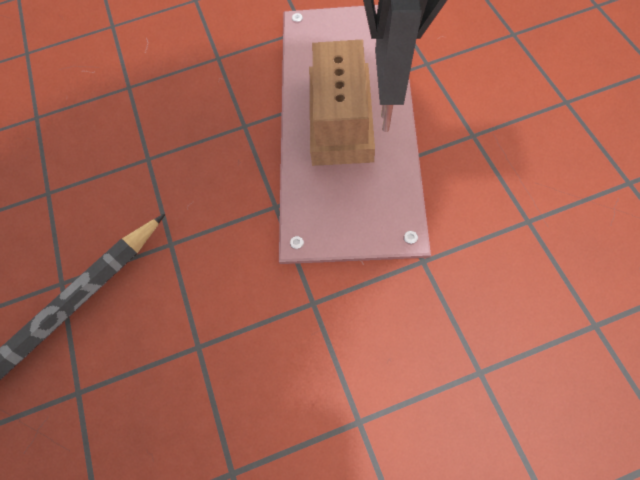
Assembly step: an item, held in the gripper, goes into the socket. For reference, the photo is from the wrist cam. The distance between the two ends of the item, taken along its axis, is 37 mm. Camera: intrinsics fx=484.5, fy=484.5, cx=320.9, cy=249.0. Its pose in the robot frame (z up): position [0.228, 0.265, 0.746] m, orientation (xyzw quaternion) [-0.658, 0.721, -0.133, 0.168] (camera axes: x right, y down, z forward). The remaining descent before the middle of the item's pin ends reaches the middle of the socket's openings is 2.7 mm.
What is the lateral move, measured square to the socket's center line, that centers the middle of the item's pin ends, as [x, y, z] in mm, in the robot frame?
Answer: [16.1, 11.3, 0.0]
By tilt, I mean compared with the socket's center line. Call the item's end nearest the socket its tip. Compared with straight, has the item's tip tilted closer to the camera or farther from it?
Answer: Closer to the camera.
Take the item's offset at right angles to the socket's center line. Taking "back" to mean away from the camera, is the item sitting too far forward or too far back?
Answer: too far forward
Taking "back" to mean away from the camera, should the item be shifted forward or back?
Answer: back
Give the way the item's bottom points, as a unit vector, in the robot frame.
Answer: [-0.10, 0.07, -0.99]
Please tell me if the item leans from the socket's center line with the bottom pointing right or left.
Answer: Left
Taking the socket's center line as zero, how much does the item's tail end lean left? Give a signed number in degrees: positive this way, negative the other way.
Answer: -4
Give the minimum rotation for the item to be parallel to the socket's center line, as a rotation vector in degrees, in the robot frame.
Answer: [-4, -6, 0]
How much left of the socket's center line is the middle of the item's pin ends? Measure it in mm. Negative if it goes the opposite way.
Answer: -13
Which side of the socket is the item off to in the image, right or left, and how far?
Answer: Right, 13 mm
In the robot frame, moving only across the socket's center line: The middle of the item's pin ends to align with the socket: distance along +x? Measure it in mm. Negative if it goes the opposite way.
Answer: 16
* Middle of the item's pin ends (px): [383, 109]
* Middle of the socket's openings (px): [339, 77]
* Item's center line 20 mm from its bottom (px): [392, 48]
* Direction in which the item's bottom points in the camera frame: [0.00, 0.51, 0.86]
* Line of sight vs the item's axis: 47°
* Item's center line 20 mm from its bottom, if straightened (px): [388, 54]
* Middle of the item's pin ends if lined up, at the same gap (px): [338, 71]
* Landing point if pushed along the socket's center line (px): [383, 116]
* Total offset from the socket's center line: 20 mm
